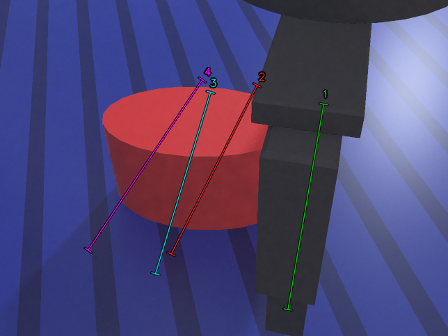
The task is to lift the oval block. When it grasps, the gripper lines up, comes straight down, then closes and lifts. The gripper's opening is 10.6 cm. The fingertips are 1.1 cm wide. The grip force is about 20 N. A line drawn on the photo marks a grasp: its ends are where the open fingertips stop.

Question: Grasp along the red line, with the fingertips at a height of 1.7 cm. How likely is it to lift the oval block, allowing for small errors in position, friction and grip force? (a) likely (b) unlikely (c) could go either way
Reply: a
